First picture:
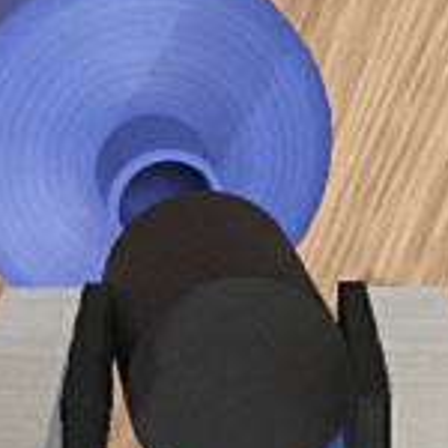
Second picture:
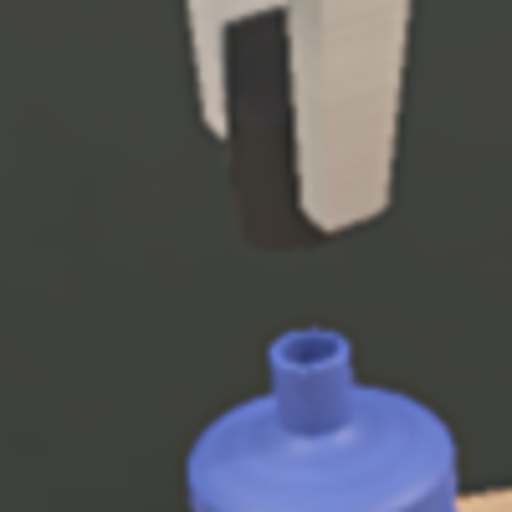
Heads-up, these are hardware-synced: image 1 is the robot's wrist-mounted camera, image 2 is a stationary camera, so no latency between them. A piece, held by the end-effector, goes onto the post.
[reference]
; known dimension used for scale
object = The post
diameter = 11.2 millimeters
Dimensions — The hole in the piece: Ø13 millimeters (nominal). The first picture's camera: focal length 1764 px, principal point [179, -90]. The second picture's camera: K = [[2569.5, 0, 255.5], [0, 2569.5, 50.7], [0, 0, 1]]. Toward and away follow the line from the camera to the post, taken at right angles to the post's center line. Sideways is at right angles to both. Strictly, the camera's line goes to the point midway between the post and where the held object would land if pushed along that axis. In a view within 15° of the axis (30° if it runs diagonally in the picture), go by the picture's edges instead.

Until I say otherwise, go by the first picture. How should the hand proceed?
It's lined up and straight, so guide it straight on.
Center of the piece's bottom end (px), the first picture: [200, 285]
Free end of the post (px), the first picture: [167, 208]
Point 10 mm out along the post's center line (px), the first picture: [182, 246]
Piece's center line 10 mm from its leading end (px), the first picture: [219, 334]
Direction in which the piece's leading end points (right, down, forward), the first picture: [-0.13, -0.16, 0.98]
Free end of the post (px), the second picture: [309, 349]
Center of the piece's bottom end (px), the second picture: [293, 225]
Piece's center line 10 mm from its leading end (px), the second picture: [286, 162]
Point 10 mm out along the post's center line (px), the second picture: [302, 288]
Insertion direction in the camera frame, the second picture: [0.10, 0.92, 0.38]
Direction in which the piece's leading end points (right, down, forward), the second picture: [0.10, 0.92, 0.38]
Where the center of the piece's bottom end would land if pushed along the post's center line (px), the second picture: [306, 350]
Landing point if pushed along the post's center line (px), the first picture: [167, 202]
